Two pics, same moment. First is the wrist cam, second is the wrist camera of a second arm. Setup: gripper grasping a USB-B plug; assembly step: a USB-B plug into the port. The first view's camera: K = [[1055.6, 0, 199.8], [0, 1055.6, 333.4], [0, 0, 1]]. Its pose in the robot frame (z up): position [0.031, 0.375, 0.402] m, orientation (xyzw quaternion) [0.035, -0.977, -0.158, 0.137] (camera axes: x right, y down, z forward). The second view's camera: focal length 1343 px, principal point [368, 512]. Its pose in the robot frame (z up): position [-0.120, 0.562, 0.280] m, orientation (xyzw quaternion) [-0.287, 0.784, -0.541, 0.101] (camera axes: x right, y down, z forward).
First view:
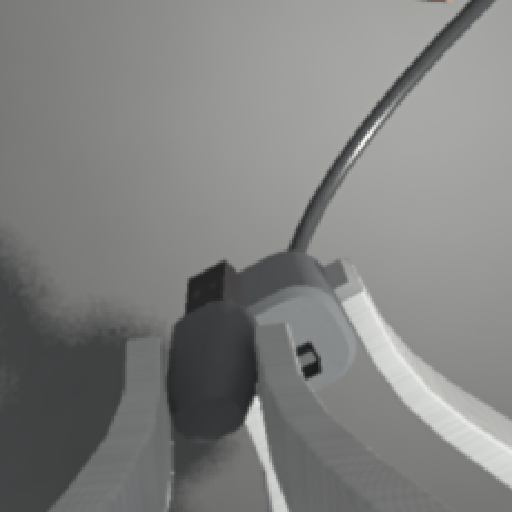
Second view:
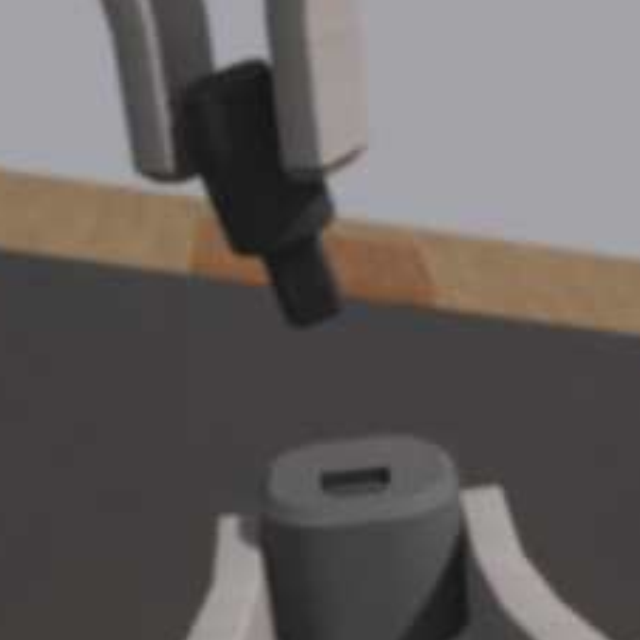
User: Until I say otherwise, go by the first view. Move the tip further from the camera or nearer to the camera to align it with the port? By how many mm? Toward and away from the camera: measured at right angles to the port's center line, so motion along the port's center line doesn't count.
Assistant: 26.6 mm further
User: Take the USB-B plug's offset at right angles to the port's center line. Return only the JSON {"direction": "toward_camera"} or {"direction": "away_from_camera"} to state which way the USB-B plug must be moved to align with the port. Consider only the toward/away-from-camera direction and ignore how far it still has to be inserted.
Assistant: {"direction": "away_from_camera"}
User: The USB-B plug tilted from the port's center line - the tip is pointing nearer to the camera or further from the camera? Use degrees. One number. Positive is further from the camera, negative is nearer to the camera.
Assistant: -15
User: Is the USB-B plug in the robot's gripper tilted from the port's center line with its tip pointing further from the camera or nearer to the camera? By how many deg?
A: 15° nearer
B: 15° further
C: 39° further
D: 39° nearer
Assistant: A
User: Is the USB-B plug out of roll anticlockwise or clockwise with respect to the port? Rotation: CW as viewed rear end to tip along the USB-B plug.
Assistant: anticlockwise
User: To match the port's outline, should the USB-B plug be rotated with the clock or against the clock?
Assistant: with
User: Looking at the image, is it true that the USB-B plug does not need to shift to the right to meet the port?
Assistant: No
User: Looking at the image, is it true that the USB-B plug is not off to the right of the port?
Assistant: Yes
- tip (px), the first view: [219, 281]
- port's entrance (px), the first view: [299, 365]
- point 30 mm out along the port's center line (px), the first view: [322, 449]
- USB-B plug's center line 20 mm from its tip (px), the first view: [212, 362]
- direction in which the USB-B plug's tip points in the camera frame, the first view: [0.06, -0.68, 0.73]
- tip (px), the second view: [315, 311]
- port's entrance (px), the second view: [355, 481]
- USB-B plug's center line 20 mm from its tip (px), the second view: [261, 173]
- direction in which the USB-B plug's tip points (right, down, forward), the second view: [0.31, 0.76, 0.57]
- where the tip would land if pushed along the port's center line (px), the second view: [326, 402]
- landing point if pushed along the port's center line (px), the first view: [215, 253]
